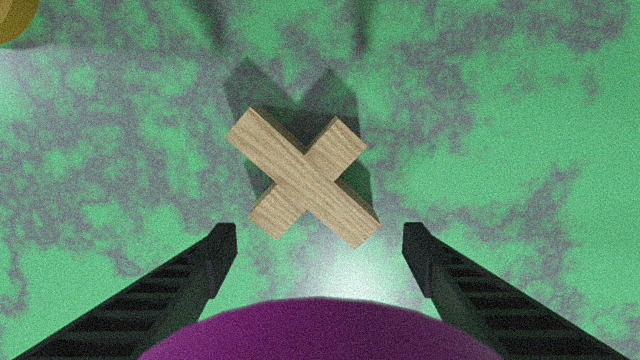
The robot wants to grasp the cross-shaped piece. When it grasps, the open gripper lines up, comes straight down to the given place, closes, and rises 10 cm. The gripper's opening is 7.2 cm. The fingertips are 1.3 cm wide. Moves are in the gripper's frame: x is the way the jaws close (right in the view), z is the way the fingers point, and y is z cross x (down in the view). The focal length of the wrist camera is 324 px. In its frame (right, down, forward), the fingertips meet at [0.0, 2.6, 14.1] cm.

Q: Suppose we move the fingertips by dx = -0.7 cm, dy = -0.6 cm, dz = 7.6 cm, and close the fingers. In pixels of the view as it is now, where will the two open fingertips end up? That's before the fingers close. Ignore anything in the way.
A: [253, 180] and [363, 180]

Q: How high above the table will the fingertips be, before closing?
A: 2.2 cm

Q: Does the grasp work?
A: Yes

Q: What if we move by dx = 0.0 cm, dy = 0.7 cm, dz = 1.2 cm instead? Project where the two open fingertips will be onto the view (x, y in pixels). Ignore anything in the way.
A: [244, 241] and [395, 241]

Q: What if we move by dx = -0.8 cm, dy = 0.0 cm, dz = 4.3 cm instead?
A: [241, 205] and [369, 205]

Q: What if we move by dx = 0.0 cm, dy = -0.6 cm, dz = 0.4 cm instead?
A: [238, 221] and [400, 220]

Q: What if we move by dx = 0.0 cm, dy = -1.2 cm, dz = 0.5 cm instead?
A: [238, 209] and [400, 208]

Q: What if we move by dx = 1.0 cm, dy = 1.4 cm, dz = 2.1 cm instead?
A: [269, 245] and [410, 245]

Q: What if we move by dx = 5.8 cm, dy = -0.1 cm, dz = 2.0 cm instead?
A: [363, 218] and [508, 217]

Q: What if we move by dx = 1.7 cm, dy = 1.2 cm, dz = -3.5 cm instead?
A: [263, 316] and [474, 315]
